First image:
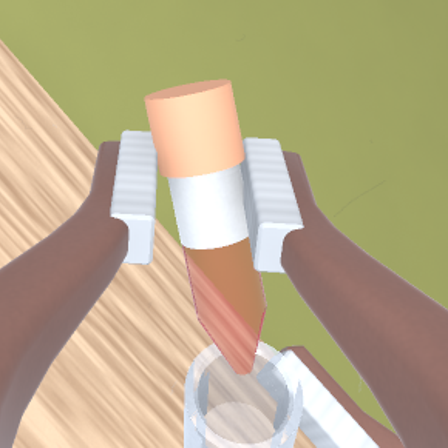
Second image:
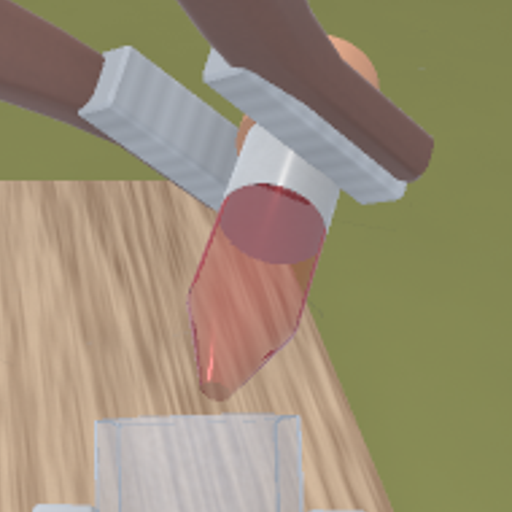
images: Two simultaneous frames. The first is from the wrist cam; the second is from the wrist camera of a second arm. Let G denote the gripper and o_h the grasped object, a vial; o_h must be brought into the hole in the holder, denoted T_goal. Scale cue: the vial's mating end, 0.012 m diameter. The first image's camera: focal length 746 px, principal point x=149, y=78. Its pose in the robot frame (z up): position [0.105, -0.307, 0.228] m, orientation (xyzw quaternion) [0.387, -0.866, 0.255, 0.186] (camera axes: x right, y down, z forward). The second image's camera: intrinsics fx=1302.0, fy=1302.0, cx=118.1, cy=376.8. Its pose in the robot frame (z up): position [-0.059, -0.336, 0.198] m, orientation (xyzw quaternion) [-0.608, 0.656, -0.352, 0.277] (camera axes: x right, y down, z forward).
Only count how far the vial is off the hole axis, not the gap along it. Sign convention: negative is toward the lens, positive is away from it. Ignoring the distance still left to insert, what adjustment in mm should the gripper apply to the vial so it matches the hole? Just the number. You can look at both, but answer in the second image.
-1.8

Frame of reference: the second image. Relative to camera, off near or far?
Far

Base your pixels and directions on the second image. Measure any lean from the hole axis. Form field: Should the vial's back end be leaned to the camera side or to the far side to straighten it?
The back end should be leaned 35° to the camera side.

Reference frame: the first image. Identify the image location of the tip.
x=243, y=370

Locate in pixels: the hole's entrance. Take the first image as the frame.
x=243, y=392

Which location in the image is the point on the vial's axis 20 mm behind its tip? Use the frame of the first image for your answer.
x=221, y=259

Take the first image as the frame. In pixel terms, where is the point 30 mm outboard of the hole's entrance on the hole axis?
x=255, y=300

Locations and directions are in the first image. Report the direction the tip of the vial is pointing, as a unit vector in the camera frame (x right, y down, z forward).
[0.20, 0.97, 0.10]

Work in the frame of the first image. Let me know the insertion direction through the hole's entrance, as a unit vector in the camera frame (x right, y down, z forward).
[0.03, 0.73, 0.68]

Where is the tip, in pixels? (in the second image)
x=215, y=391

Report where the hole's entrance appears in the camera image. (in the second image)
x=196, y=419

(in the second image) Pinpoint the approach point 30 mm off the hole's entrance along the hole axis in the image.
x=188, y=118

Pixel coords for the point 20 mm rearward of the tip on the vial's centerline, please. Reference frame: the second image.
x=262, y=251

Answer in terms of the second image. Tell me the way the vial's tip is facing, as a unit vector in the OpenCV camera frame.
[-0.30, 0.75, -0.59]

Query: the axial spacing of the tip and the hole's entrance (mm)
2.8

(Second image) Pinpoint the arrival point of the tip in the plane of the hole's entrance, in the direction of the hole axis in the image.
x=216, y=419

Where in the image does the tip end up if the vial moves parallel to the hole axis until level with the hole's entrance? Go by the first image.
x=242, y=377

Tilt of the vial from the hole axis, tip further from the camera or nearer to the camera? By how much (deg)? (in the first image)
35° nearer

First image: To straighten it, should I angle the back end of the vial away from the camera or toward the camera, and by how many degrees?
Toward the camera, 35 degrees
